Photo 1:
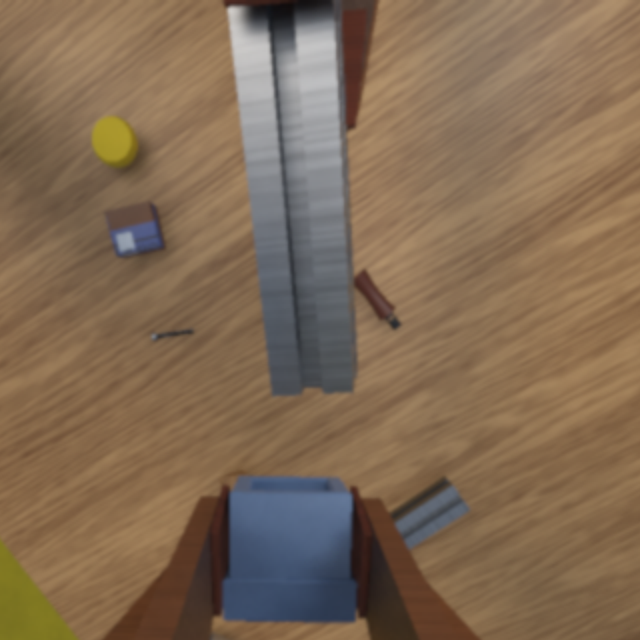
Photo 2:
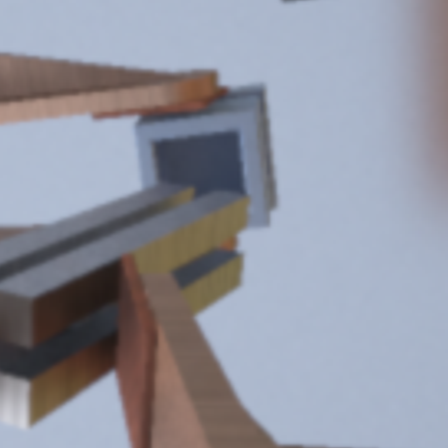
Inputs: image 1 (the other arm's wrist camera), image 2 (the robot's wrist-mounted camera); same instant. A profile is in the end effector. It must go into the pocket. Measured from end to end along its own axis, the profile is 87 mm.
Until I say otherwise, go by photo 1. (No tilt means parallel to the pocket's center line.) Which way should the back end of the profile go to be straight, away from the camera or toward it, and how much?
Away from the camera, 17 degrees.
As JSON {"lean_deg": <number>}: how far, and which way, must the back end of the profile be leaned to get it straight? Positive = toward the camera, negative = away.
{"lean_deg": -17}
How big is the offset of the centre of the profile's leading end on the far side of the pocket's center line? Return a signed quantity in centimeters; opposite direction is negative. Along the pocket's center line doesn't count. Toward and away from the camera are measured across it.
0.18
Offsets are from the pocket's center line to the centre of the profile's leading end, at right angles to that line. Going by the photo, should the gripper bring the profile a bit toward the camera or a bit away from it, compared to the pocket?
A bit toward the camera, 1.8 mm.
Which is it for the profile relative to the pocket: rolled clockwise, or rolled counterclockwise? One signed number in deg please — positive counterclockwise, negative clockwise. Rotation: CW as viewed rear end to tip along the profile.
-11
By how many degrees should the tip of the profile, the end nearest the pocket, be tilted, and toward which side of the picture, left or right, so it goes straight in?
6° to the left
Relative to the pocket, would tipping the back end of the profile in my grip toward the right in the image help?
Yes
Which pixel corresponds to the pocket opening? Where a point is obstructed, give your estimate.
(289, 483)
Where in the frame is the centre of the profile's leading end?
(317, 382)
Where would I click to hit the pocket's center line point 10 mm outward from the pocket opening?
(290, 445)
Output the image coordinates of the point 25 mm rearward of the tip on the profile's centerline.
(309, 281)
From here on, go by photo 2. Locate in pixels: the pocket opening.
(200, 176)
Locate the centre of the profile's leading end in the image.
(201, 233)
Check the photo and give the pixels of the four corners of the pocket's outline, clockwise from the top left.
(153, 140), (239, 129), (248, 212), (164, 220)
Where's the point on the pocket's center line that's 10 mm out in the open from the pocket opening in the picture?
(196, 186)
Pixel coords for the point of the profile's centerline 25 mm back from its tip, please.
(152, 257)
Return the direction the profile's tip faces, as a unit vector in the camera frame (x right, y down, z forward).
[0.58, -0.21, 0.79]
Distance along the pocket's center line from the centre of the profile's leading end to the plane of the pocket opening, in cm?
2.63 cm
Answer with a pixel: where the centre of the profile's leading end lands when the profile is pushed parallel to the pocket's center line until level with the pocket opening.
(210, 202)
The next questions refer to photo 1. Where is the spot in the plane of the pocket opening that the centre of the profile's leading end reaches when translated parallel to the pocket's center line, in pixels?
(315, 483)
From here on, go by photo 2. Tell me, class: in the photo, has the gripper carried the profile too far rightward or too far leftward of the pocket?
It has carried it too far rightward.
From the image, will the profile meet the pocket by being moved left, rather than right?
Yes
